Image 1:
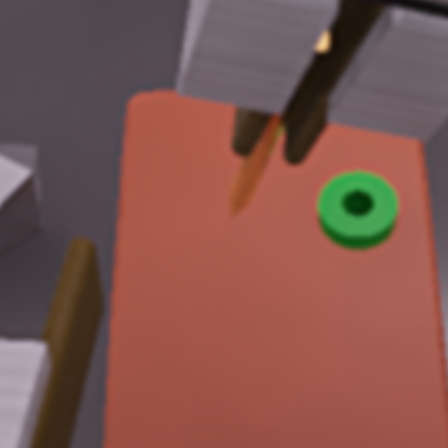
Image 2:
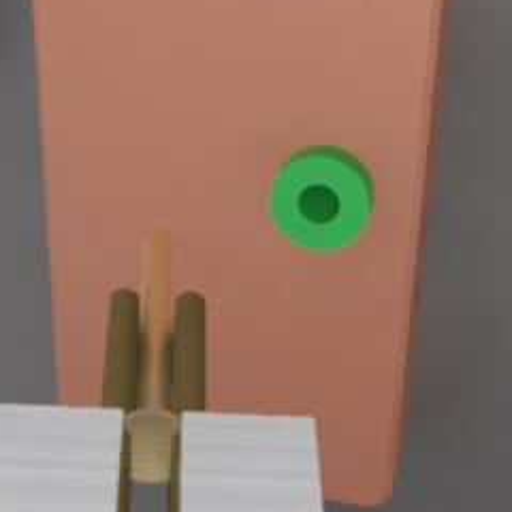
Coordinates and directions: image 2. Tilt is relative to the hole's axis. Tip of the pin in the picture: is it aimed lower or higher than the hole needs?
higher

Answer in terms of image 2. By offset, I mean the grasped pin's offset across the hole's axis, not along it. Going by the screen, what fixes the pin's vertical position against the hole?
Bring it higher

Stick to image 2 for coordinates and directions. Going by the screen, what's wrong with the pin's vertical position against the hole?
It's low

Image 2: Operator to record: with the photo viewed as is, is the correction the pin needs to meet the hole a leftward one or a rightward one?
Rightward

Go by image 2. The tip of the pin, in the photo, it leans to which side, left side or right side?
left

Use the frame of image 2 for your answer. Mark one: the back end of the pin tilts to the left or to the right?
right
